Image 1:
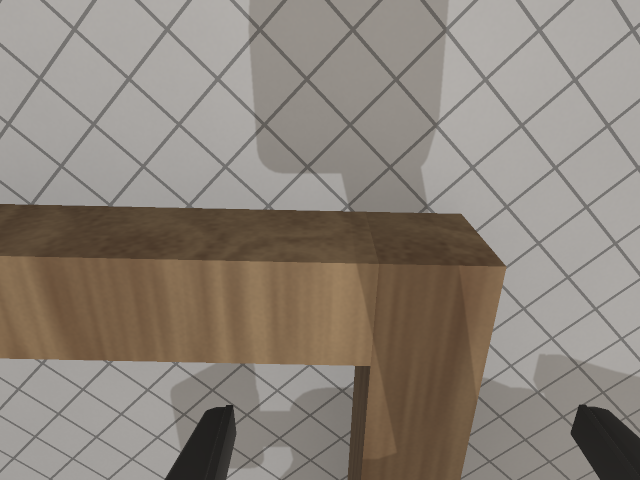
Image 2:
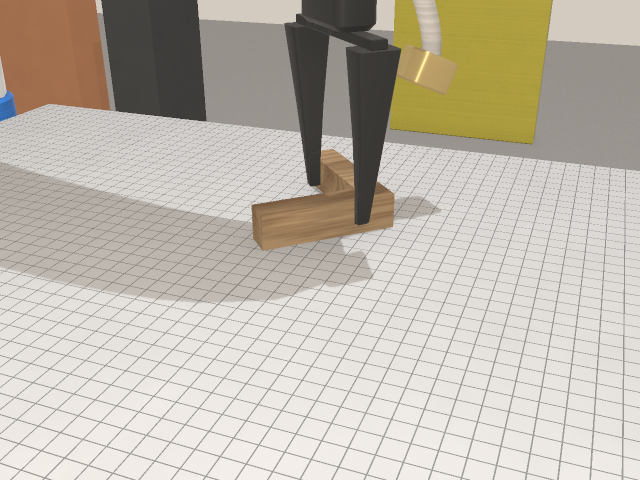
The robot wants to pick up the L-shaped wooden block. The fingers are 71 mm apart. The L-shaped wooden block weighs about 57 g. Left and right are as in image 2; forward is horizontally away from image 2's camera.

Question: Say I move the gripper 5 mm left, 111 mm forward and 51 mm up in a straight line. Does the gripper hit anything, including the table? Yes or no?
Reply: No
